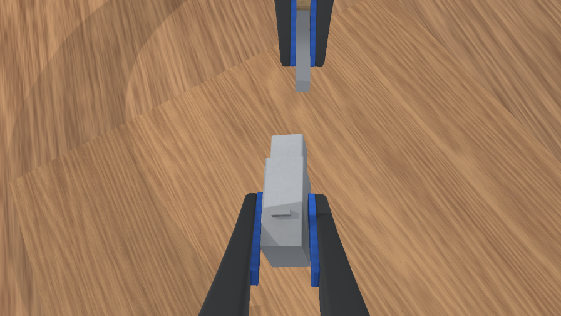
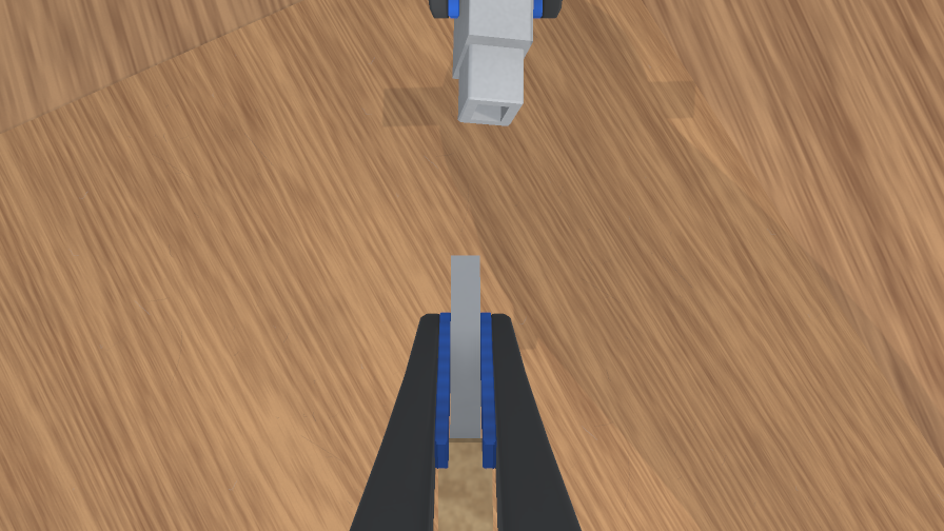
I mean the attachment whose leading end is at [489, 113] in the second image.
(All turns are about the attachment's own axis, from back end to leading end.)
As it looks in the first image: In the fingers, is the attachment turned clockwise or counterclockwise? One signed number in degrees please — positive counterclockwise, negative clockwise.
10
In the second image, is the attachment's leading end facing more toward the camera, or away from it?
Toward
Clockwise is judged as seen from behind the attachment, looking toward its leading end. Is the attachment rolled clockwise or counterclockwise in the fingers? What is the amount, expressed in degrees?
Counterclockwise, 10 deg
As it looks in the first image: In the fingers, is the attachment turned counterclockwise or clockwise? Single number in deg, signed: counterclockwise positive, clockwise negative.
10
